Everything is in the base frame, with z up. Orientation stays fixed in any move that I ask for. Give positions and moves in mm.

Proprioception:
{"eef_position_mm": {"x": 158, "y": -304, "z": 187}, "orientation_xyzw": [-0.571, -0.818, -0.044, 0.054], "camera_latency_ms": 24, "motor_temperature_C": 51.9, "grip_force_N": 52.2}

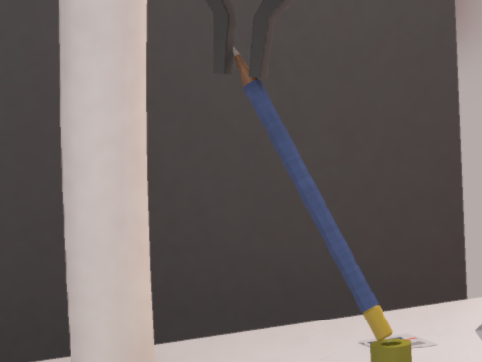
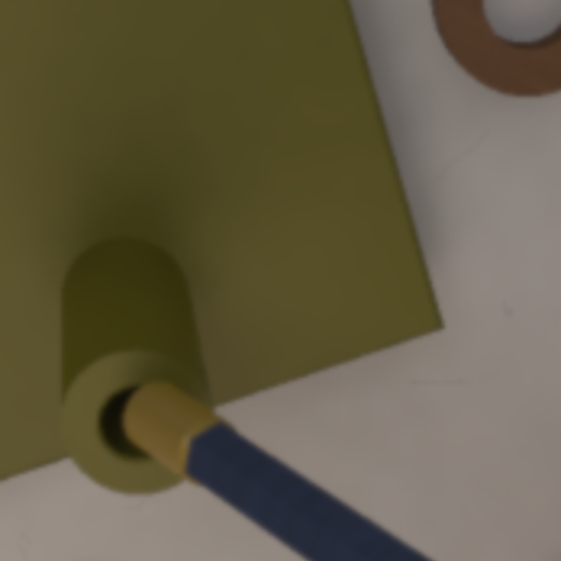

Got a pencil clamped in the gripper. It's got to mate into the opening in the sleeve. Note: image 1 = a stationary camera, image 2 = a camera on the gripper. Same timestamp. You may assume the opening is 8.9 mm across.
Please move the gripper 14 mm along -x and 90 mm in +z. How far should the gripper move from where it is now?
{"x": -14, "y": 0, "z": 90}
